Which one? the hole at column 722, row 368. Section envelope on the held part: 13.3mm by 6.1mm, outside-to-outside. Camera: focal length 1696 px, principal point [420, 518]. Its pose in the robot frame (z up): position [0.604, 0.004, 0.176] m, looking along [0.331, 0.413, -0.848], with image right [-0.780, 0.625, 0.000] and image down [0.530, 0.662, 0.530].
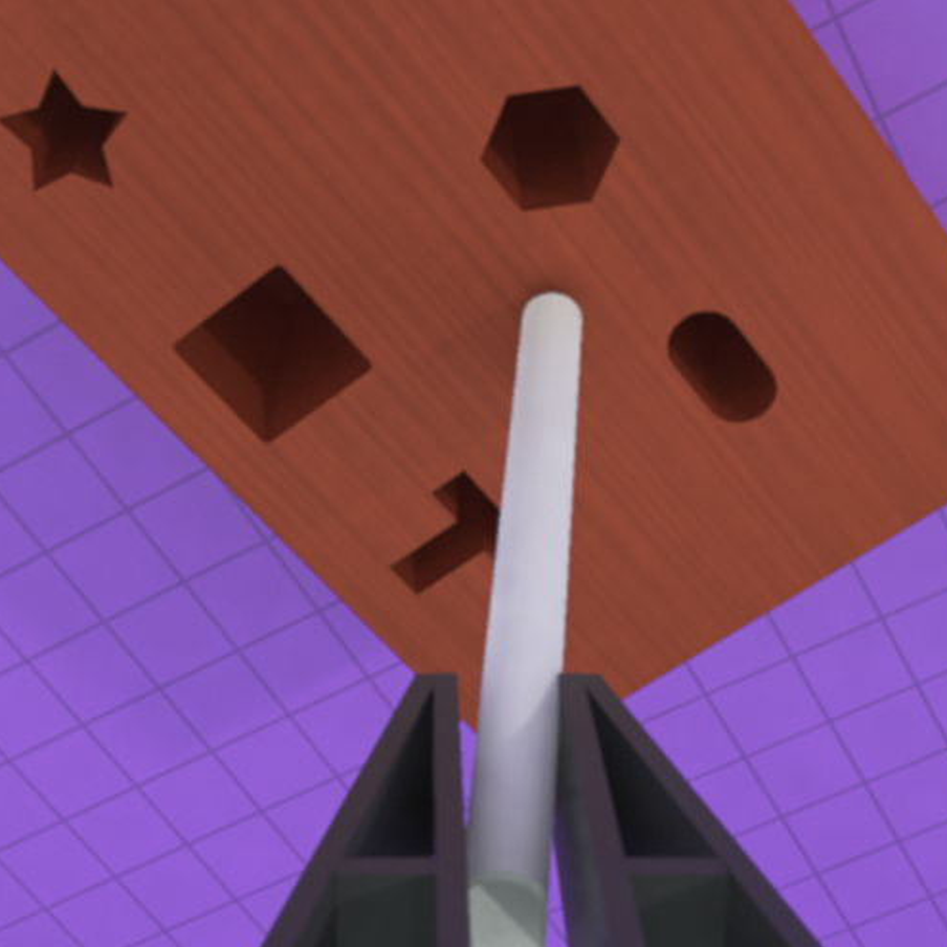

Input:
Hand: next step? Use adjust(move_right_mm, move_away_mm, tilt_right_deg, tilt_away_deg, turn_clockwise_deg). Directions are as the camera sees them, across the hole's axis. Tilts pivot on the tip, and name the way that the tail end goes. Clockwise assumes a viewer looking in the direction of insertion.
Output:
adjust(17.1, 8.0, 7, -3, -39)
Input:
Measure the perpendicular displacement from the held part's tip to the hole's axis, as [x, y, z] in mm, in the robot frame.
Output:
[-12.7, 14.0, 0.0]
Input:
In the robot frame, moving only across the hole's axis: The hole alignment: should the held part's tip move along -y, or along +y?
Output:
+y
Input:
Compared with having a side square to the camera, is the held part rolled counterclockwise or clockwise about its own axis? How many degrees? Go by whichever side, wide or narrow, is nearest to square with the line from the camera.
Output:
counterclockwise, 2°
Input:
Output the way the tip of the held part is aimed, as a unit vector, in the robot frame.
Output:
[-0.13, 0.00, -0.99]
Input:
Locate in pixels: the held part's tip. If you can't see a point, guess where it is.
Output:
[550, 346]
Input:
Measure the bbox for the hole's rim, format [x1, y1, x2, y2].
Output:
[667, 310, 777, 423]
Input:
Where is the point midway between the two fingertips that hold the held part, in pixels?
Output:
[506, 759]
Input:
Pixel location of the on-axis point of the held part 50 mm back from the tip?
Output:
[525, 657]
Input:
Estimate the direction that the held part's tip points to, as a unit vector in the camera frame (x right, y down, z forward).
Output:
[0.10, -0.60, 0.80]
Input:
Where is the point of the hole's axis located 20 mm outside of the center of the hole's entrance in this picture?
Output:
[753, 461]
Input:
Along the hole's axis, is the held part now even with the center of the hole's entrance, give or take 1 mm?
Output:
yes
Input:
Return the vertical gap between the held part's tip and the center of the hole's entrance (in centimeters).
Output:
0.1 cm
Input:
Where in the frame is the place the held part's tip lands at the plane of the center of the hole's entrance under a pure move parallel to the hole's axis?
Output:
[550, 343]
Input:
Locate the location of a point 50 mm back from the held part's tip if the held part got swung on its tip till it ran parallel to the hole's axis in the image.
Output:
[590, 619]
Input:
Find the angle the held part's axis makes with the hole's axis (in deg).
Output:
8°
